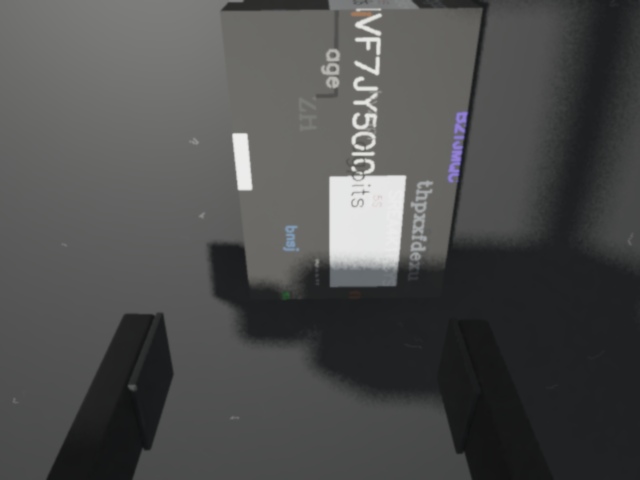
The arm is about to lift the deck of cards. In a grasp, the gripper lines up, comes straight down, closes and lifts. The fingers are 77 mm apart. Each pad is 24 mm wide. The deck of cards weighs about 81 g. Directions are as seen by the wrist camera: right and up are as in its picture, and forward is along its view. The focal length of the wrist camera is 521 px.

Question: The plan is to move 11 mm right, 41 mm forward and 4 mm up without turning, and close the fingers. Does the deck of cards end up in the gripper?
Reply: No.
